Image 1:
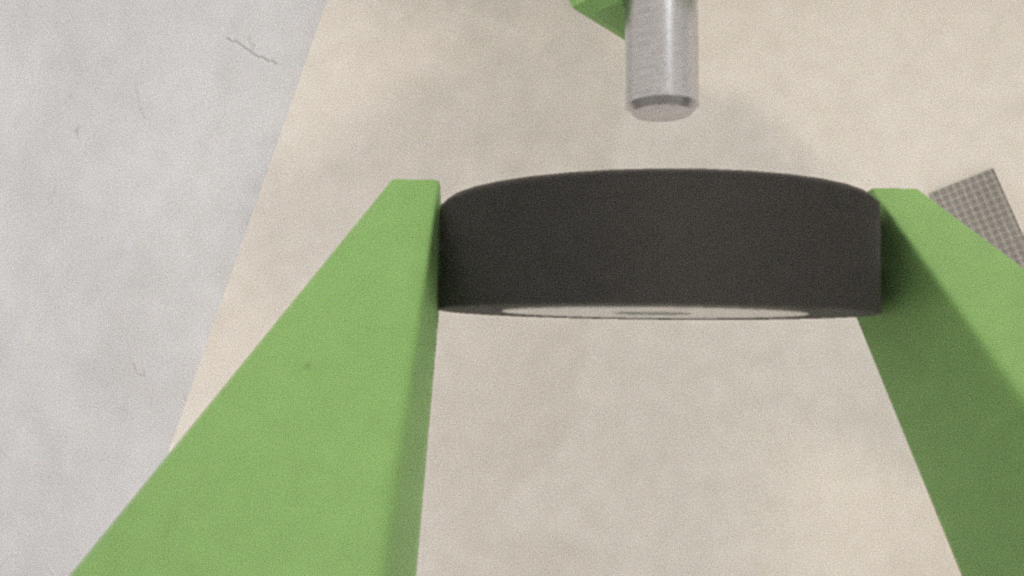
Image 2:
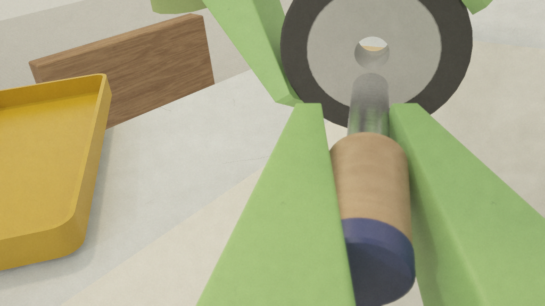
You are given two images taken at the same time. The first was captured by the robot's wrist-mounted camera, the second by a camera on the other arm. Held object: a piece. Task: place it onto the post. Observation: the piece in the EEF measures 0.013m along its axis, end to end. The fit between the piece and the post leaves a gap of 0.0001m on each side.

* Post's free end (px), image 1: (662, 113)
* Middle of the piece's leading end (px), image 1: (652, 208)
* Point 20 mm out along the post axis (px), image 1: (663, 266)
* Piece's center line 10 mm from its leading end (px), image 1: (651, 288)
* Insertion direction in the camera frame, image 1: [0.01, -0.99, 0.12]
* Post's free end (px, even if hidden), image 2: (370, 87)
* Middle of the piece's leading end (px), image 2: (371, 53)
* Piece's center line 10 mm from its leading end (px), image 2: (373, 39)
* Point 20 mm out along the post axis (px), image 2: (372, 53)
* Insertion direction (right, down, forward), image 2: [-0.18, 0.60, -0.78]
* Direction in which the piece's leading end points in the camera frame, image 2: [-0.21, 0.56, -0.80]
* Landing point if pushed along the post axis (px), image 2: (370, 75)
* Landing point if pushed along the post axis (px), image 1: (651, 106)

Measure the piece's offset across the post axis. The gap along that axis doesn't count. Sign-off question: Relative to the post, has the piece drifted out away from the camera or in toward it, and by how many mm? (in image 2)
In toward the camera, 3.4 mm

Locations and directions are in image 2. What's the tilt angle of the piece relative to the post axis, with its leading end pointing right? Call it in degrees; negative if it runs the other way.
-2

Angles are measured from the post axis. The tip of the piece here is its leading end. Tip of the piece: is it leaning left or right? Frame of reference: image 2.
Left.

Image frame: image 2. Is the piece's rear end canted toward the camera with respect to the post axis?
No
